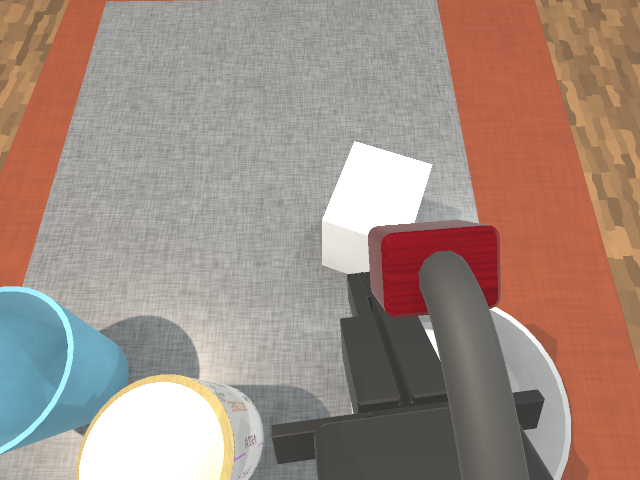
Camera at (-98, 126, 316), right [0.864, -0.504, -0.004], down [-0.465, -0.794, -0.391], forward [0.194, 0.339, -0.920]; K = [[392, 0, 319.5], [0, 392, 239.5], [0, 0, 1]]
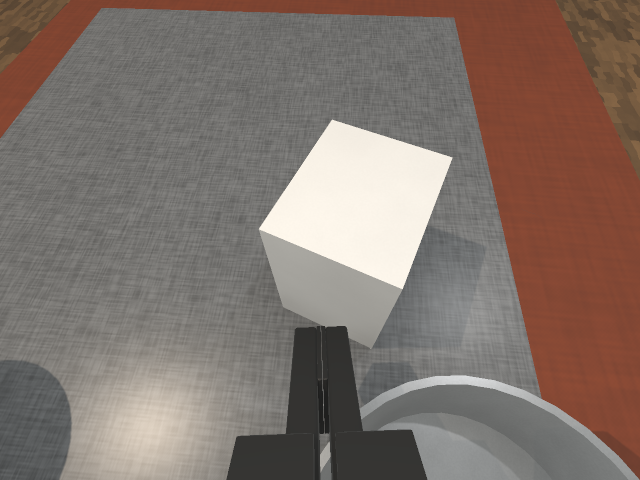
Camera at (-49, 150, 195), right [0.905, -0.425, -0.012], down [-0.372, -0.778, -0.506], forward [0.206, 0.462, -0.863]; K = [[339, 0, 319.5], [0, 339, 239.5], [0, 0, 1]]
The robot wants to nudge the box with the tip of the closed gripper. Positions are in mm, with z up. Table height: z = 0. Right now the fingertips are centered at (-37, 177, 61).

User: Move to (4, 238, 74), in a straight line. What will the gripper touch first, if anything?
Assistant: The box

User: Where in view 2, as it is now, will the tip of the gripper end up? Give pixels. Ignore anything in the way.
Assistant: (345, 179)

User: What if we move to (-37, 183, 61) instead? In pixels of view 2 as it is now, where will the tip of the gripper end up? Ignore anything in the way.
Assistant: (315, 336)

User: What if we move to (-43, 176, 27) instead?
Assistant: (312, 373)

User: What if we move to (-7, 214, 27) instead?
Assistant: (342, 275)

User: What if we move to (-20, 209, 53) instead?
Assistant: (324, 273)

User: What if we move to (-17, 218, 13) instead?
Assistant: (323, 286)

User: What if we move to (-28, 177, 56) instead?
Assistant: (341, 343)
